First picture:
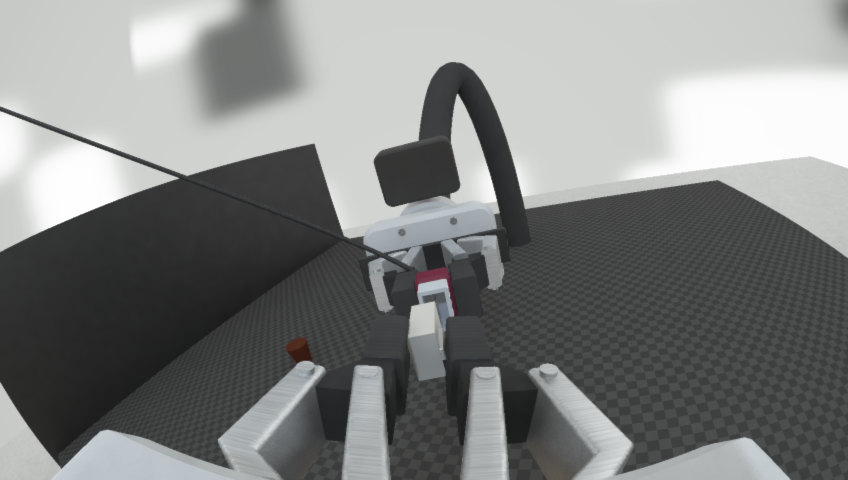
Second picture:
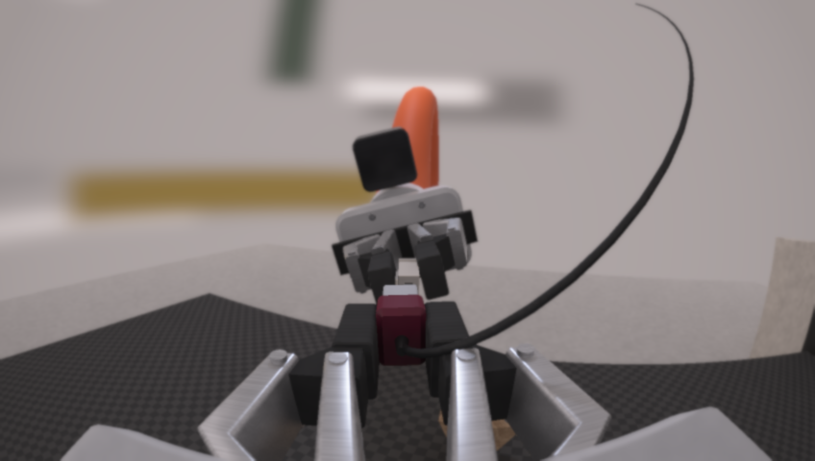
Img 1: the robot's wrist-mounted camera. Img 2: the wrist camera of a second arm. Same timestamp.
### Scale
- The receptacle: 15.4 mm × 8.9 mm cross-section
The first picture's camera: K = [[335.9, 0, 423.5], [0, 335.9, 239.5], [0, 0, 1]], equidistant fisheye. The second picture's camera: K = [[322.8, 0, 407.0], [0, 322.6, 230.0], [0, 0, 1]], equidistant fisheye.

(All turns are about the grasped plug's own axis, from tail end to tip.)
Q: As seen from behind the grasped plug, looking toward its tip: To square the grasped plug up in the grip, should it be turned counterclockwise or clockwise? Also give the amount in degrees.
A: Clockwise, 14°
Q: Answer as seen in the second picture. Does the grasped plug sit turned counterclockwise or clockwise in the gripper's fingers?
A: Clockwise
